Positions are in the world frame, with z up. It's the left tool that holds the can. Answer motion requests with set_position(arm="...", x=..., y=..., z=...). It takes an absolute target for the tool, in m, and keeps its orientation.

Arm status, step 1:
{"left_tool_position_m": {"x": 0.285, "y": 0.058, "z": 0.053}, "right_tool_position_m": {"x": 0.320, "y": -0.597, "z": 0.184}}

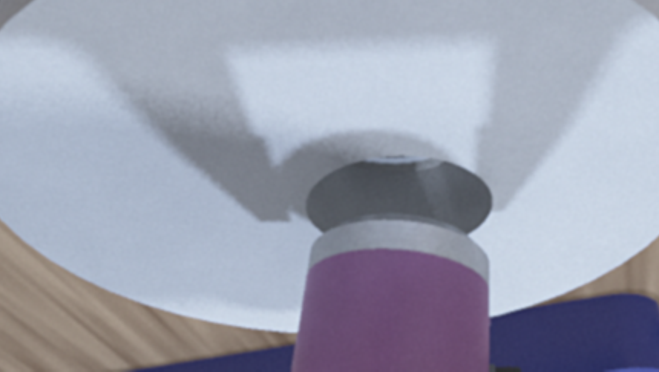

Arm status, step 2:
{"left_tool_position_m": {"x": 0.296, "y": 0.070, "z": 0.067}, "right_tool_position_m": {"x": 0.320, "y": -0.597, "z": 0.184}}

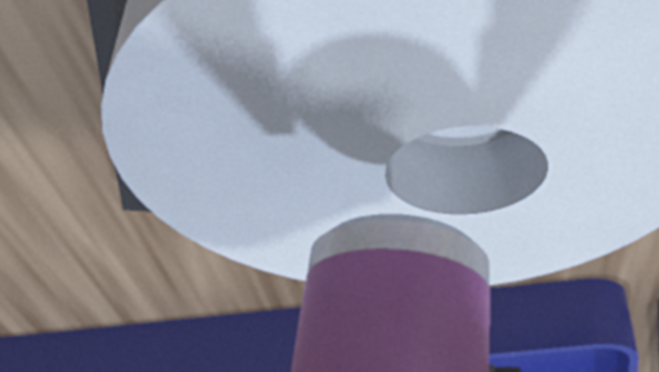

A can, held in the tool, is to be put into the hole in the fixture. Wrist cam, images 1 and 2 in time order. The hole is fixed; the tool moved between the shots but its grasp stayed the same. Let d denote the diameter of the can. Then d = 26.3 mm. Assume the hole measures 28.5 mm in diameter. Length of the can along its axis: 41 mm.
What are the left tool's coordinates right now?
{"x": 0.296, "y": 0.070, "z": 0.067}

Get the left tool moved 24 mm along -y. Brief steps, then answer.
Now at {"x": 0.296, "y": 0.070, "z": 0.067}
Move by {"x": 0.000, "y": -0.024, "z": 0.000}
x: 0.296 + 0.000 = 0.296
y: 0.070 - 0.024 = 0.046
z: 0.067 + 0.000 = 0.067
Answer: set_position(arm="left", x=0.296, y=0.046, z=0.067)
